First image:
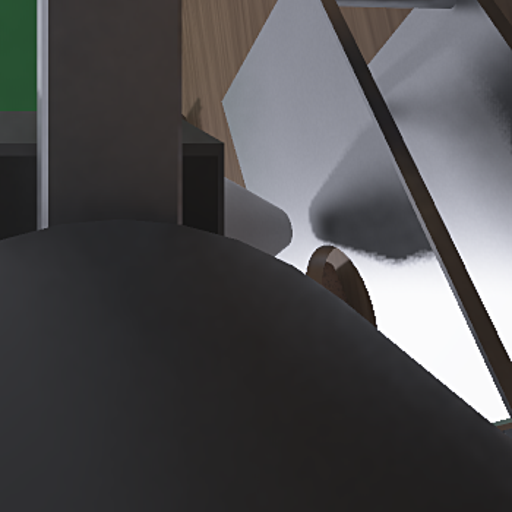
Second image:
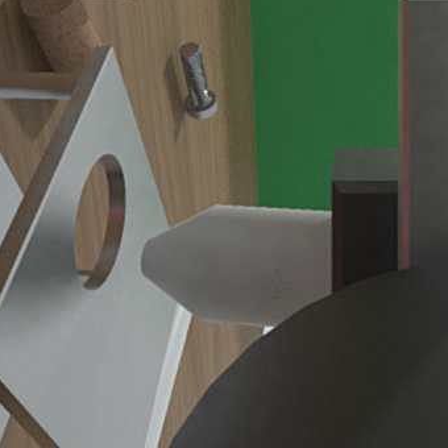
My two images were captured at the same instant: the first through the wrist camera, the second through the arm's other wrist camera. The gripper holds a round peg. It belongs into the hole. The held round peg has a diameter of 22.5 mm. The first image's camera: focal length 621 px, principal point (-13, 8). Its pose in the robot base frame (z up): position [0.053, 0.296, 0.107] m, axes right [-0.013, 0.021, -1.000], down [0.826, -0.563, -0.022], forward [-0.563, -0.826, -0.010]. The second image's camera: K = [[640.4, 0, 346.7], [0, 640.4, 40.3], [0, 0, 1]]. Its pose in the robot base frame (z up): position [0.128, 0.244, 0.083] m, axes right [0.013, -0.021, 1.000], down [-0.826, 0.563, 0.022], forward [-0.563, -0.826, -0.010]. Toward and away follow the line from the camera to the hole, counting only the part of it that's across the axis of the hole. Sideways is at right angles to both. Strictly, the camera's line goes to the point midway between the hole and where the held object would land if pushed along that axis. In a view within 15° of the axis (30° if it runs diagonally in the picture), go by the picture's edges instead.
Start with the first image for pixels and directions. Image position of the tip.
(281, 227)

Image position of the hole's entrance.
(338, 313)

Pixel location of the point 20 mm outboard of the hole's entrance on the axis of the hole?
(234, 311)

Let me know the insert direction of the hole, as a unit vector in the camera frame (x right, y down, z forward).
[1.00, 0.02, 0.01]

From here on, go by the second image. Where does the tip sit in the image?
(149, 257)

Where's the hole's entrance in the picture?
(102, 220)

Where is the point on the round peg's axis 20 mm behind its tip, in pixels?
(242, 263)

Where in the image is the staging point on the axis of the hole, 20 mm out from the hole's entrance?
(210, 223)

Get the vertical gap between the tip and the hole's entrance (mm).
4.5 mm

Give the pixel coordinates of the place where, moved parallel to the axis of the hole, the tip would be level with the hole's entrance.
(127, 256)

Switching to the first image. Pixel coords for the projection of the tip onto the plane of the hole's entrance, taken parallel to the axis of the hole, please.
(301, 227)

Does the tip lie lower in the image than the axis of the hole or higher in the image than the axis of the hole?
higher

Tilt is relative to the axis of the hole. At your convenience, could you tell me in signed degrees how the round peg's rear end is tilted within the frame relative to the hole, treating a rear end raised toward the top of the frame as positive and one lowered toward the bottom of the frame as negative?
-3°

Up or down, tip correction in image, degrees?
Down 3°

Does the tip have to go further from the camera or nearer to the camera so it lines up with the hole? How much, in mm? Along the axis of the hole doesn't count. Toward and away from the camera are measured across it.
nearer, 8.6 mm

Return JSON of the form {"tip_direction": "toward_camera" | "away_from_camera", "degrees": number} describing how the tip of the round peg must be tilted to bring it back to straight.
{"tip_direction": "toward_camera", "degrees": 7}

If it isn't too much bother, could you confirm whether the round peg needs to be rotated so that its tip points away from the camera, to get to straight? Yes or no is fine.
No
